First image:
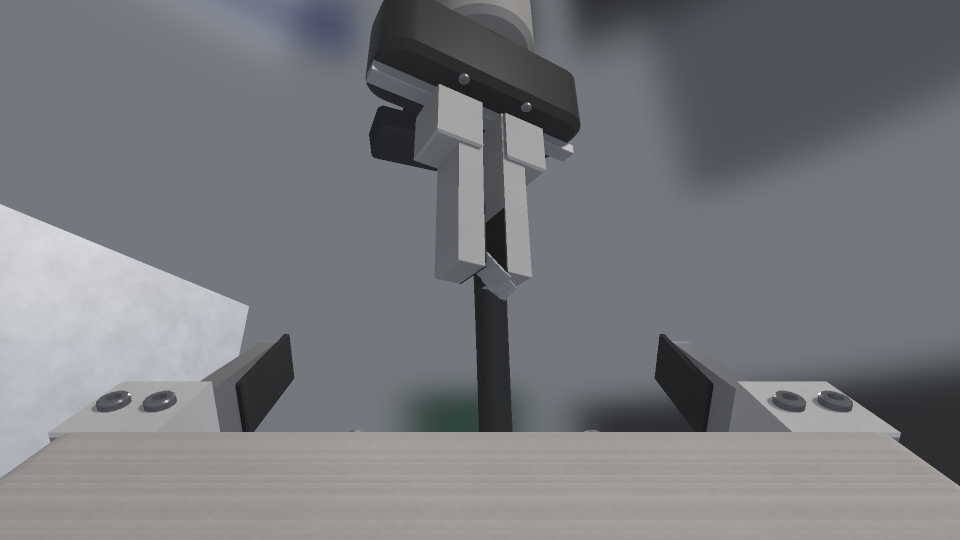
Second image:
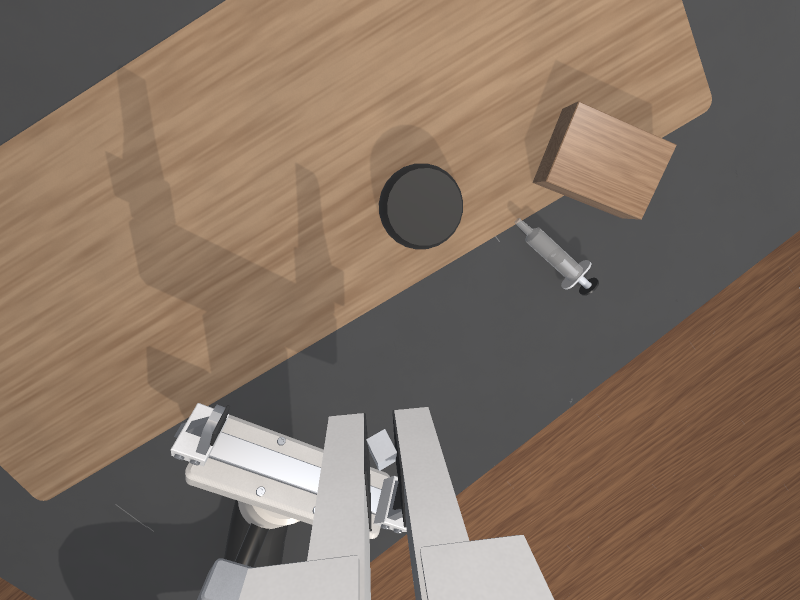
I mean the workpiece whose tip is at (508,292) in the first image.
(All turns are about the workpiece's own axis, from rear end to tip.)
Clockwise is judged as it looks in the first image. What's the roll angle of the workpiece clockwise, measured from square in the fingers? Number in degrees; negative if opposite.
23
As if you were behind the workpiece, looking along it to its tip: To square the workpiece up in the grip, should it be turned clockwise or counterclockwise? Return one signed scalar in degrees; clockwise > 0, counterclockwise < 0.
23
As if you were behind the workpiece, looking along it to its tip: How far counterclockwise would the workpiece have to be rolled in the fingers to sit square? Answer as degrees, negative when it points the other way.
-23
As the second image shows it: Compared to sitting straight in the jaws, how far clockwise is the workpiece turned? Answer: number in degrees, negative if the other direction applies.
-23
